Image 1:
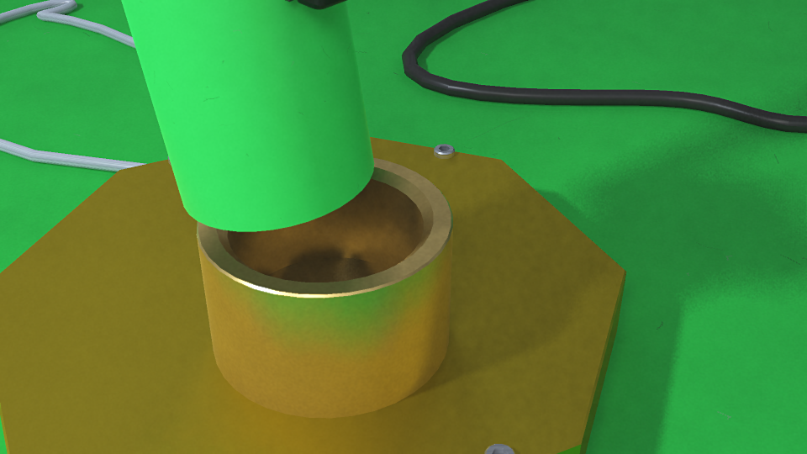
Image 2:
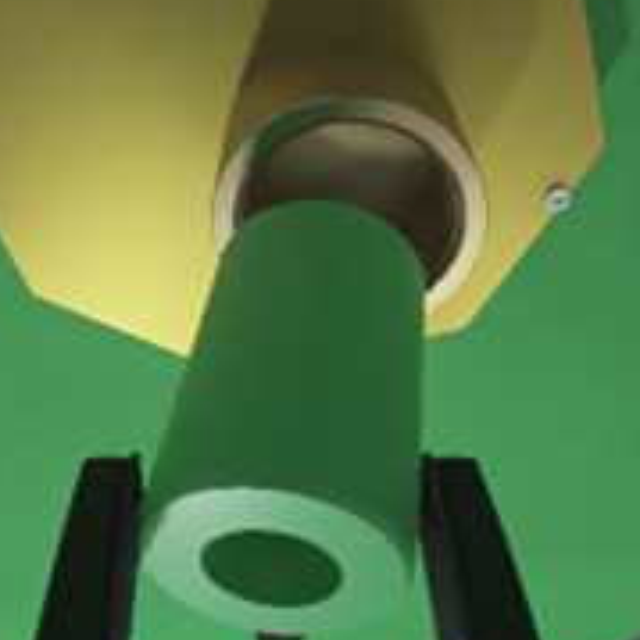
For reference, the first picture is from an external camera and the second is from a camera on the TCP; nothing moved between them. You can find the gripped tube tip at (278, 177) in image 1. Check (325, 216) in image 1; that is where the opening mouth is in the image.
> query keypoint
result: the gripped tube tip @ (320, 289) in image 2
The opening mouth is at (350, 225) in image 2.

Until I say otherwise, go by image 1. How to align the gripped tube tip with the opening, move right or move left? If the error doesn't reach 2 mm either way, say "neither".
right

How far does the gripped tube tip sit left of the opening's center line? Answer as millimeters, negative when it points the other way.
+9.0

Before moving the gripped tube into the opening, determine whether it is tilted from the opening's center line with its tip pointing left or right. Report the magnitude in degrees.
right, 7°

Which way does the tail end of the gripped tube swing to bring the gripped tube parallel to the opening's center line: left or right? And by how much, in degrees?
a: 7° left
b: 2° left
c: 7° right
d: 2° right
c

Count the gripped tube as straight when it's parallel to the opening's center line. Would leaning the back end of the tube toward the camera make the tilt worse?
No

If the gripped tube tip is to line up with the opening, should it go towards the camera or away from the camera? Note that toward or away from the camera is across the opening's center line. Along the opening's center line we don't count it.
away
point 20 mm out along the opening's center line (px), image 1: (321, 131)
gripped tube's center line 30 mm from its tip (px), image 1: (245, 35)
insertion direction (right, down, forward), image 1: [0.00, 0.83, 0.56]
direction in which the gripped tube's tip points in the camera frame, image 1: [0.13, 0.83, 0.54]
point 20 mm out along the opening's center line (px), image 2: (356, 287)
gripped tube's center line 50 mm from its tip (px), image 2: (281, 511)
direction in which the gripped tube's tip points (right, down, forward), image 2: [0.20, -0.67, 0.71]
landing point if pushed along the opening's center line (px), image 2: (319, 256)
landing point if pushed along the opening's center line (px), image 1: (282, 222)

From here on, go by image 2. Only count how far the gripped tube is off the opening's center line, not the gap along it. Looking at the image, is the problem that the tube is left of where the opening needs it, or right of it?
It's left of it.

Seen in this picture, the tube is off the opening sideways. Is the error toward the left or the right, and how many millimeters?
Toward the left, 6.3 mm
